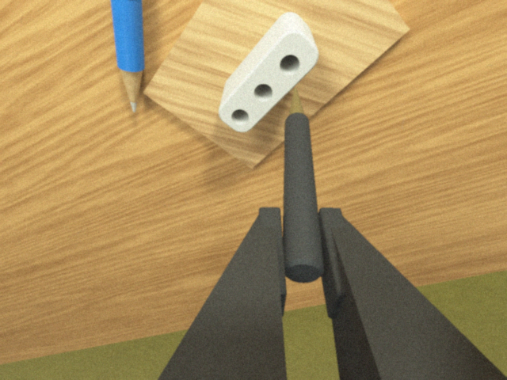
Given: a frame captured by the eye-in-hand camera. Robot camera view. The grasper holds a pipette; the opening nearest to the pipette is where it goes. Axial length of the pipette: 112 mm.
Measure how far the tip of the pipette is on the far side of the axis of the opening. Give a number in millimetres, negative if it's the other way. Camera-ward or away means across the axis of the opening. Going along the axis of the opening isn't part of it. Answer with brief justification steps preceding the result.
Tip at [295, 89], opening at [289, 65]
Gap along the axis ≈ 23.2 mm
Pushed straight in, it lands at [292, 72]
Its miss has a component of 8.2 px away from the camera
Scale that way ≈ 1.7 px/mm
Offset = 8.2 / 1.7 = 4.8 mm
Answer: 4.8
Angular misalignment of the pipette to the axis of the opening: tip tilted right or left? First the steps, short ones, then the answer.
Tip at [295, 89]
50 mm back along its center line: [297, 141]
If it were straight, that would be at [304, 142]
The difference has a component of 6.3 px left
At about 2.47 px/mm, that's 6.3 / 2.47 = 2.6 mm
Its rear end leans asin(2.6 / 50) = 3° that way, so its tip points right
Answer: Right
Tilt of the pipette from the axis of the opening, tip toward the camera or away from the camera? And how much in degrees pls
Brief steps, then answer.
Tip at [295, 89]
50 mm back along its center line: [297, 141]
If it were straight, that would be at [304, 142]
The difference has a component of 1.8 px toward the camera
At about 2.02 px/mm, that's 1.8 / 2.02 = 0.9 mm
Its rear end leans asin(0.9 / 50) = 1° that way, so its tip points away from the camera
Answer: 1 degree away
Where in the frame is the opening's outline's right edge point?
[299, 62]
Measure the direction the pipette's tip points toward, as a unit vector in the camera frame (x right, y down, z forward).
[0.09, -0.67, 0.73]
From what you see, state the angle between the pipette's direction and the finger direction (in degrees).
4
